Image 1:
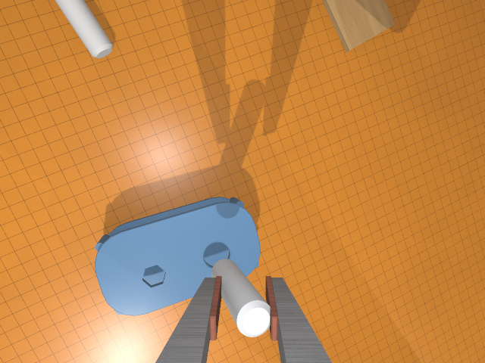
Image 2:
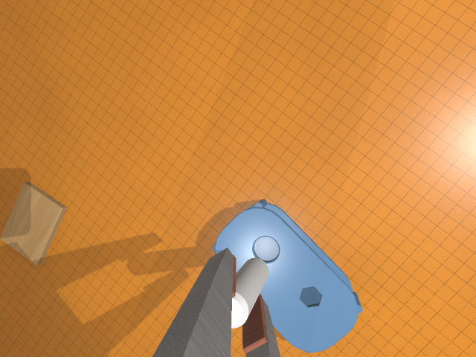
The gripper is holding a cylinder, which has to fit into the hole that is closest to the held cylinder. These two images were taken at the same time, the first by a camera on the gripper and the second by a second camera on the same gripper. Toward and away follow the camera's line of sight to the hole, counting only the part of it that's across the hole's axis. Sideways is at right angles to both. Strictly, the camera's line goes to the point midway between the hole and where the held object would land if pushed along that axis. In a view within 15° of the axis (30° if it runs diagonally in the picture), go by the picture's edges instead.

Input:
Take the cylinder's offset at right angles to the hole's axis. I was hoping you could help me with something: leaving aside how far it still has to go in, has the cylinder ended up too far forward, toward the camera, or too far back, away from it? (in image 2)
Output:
back

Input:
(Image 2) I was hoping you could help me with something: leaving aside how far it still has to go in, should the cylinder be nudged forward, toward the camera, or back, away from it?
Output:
forward

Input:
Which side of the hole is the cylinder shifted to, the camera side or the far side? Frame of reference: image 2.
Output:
The far side, 2 mm.

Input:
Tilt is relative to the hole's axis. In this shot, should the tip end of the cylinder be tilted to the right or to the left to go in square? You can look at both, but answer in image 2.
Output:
It should be tilted to the left.
